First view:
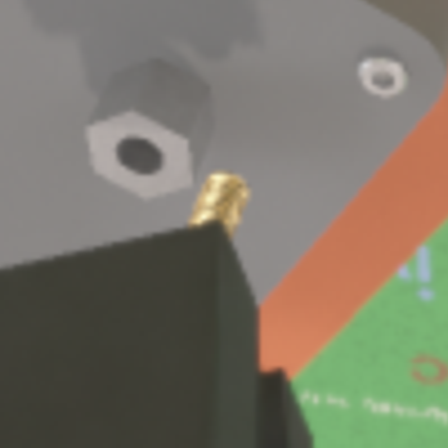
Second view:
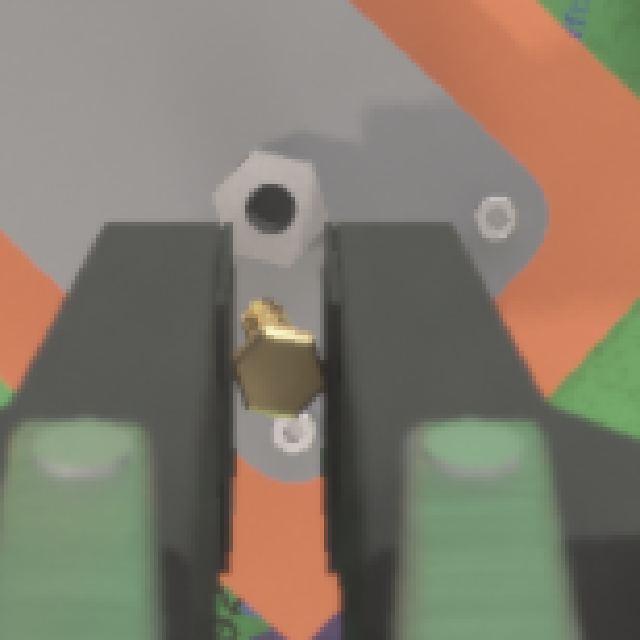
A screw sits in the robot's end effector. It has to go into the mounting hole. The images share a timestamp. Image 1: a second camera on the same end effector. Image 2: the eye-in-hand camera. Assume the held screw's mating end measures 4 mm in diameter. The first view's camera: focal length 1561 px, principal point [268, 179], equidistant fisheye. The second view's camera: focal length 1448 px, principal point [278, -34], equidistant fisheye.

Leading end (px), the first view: [227, 187]
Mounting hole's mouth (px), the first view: [139, 156]
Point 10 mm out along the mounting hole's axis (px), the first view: [105, 234]
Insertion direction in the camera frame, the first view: [0.24, -0.69, 0.69]
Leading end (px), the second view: [264, 320]
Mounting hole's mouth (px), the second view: [271, 209]
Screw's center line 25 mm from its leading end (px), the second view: [279, 373]
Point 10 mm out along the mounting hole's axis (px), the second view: [270, 217]
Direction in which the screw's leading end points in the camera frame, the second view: [-0.05, 0.09, 0.99]
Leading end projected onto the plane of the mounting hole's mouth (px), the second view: [265, 313]
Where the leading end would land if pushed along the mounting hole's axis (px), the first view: [239, 155]

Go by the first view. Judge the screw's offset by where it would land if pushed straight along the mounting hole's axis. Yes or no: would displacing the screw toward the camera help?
No

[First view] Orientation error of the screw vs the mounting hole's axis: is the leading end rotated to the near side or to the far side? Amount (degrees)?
Hard to tell from this view: somewhere between 8 degrees to the near side and 20 degrees to the far side. A closer look or another angle would help.

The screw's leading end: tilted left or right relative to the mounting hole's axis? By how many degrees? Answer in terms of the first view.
Unclear from this view: somewhere between 11 degrees left and 17 degrees right. I'd look again from closer, or from another side.

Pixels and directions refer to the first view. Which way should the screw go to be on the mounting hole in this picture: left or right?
left

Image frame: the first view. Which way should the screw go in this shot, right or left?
It should go left.
